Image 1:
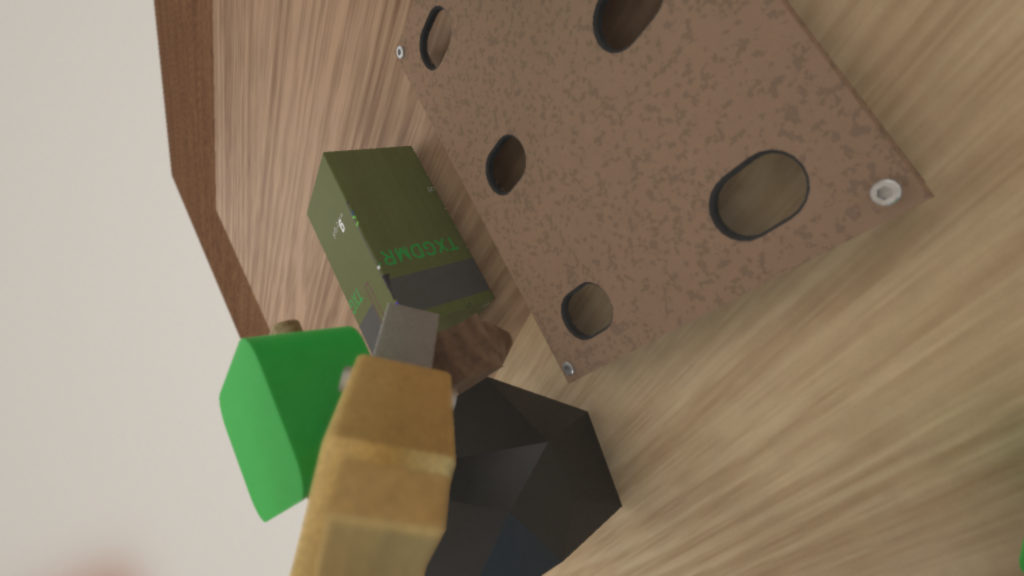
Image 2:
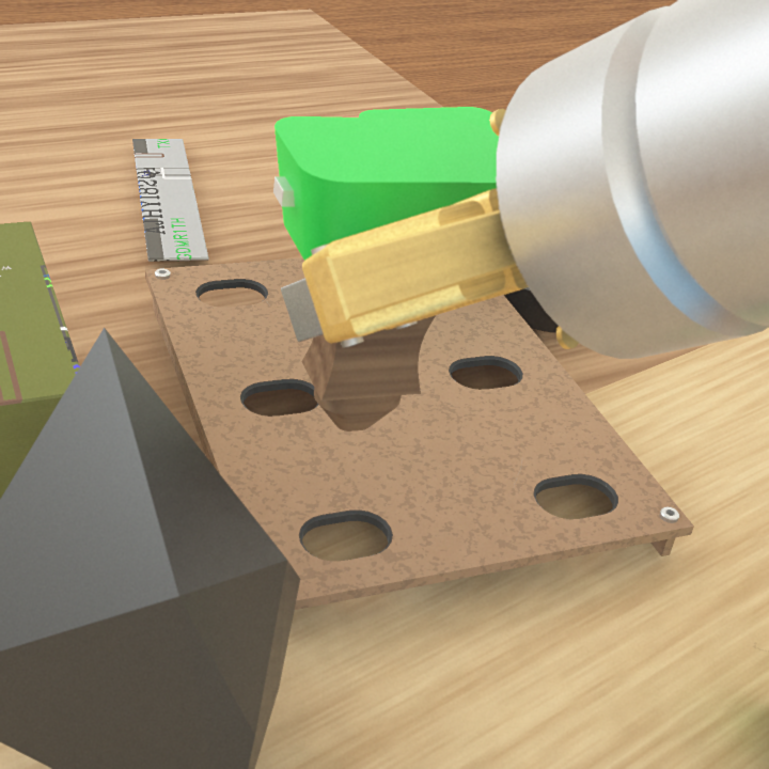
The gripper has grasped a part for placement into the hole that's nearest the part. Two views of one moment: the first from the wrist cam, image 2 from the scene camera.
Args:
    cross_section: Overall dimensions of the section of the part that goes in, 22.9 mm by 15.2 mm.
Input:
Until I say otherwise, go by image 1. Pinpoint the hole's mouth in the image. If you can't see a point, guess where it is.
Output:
x=585, y=311
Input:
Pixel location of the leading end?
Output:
x=503, y=341
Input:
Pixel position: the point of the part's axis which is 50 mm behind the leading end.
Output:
x=364, y=396
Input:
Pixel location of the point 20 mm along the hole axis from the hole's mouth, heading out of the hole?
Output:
x=547, y=327
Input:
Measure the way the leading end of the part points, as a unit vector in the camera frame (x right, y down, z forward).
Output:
[0.72, -0.22, 0.66]
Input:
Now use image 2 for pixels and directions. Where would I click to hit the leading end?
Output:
x=352, y=423
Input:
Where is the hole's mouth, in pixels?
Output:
x=346, y=534
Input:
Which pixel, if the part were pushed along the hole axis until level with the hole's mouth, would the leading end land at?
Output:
x=339, y=532
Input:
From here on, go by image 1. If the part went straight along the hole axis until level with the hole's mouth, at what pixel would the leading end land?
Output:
x=581, y=309
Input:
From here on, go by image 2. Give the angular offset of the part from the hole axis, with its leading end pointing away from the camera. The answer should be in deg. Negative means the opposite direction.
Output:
-1
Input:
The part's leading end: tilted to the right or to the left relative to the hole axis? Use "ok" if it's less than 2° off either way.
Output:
Left
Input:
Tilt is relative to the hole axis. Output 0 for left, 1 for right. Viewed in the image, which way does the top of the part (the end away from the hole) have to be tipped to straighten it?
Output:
0
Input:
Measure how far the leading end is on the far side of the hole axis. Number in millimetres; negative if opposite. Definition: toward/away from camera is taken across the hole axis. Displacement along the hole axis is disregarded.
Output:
+0.8
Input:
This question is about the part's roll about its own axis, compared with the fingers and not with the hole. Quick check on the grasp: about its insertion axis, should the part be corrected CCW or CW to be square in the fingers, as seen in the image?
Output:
CCW
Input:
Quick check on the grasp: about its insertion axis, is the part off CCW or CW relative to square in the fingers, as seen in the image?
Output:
CW
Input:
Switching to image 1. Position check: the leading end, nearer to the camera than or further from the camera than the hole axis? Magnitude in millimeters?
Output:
Further, 1.6 mm
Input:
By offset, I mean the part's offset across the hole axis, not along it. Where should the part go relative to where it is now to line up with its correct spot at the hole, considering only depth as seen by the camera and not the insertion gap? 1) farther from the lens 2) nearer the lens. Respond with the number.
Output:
2
